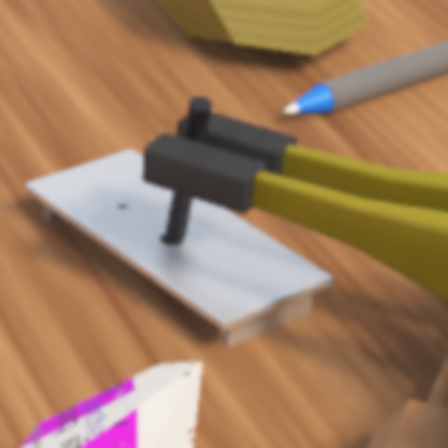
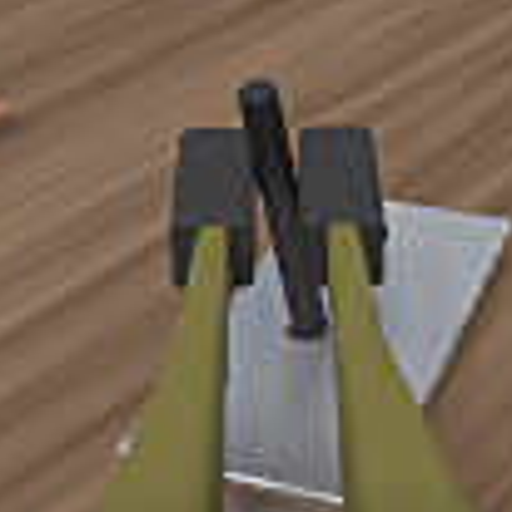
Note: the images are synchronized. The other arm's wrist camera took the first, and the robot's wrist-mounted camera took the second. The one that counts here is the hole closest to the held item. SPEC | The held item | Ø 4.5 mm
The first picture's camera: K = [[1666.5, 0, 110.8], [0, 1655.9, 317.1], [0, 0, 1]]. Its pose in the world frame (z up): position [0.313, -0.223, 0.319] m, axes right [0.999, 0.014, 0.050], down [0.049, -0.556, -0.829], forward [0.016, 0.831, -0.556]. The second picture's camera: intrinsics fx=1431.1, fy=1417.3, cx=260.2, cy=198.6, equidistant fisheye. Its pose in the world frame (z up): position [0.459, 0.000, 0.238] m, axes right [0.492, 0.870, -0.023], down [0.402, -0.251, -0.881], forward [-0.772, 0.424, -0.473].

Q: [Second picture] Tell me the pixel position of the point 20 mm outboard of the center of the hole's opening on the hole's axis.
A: (304,188)
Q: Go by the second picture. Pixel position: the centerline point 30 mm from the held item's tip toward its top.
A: (266,134)
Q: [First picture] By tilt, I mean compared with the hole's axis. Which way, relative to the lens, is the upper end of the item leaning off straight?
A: Toward the lens
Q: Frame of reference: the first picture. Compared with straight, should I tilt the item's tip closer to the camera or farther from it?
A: Closer to the camera.
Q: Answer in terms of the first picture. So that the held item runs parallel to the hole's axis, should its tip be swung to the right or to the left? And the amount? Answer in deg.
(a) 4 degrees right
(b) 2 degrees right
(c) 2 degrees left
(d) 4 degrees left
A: a
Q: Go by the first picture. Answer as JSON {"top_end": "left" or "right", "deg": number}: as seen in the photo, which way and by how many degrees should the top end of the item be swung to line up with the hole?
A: {"top_end": "left", "deg": 4}
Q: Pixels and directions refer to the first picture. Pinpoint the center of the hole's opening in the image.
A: (171,238)
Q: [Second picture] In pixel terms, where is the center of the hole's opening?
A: (305,328)
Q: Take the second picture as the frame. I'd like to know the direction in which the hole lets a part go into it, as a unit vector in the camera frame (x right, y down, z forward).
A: [0.02, 0.88, 0.47]
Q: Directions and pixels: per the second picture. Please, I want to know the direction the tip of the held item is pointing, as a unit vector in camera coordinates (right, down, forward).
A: [0.18, 0.78, 0.60]
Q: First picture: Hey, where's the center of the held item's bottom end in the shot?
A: (175,235)
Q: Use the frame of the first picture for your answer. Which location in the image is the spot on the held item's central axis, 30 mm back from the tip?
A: (196,126)
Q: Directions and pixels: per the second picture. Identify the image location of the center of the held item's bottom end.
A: (310,326)
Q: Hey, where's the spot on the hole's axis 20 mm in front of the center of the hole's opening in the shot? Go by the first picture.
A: (178,155)
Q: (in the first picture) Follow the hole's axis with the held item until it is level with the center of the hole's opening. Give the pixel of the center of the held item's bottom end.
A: (174,238)
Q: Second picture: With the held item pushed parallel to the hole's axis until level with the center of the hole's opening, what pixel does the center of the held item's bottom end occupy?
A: (310,330)
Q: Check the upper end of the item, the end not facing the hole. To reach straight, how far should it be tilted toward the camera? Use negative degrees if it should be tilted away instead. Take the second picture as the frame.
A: -10°
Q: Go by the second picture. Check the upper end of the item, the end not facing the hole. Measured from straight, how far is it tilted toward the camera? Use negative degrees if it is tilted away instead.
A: 10°
